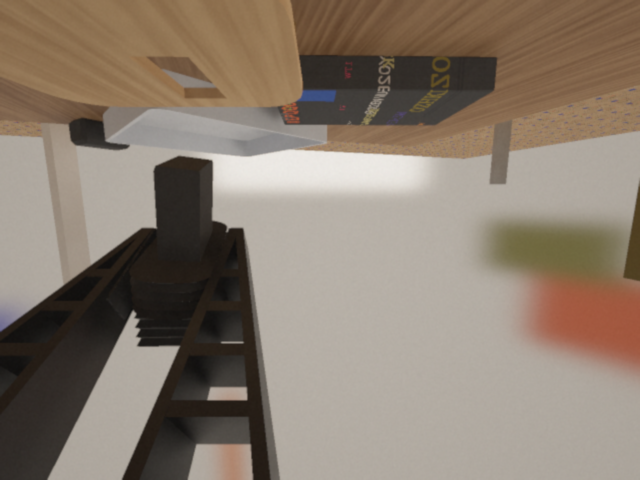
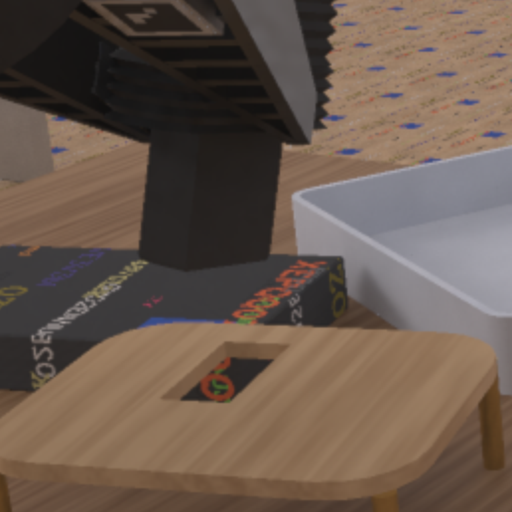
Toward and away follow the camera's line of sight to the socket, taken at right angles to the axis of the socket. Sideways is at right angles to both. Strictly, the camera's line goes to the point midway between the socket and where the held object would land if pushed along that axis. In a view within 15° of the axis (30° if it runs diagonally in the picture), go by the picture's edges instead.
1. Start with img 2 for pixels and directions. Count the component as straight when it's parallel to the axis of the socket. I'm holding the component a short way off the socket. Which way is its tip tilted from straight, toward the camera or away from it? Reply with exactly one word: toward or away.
toward
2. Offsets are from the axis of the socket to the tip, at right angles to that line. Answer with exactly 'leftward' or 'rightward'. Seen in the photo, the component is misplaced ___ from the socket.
leftward
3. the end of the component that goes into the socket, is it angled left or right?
left
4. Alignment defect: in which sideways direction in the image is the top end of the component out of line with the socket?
Right
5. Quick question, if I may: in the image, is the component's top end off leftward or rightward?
It is off 13° rightward.
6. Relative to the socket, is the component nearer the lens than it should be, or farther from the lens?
Nearer
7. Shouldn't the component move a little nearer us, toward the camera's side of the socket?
No
